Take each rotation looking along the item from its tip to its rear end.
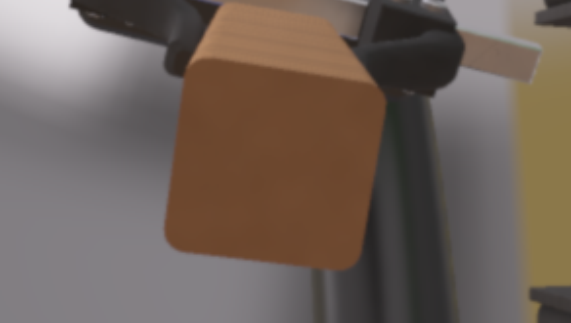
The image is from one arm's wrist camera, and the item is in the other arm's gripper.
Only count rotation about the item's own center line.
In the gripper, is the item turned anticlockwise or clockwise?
anticlockwise

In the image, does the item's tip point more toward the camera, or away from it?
toward
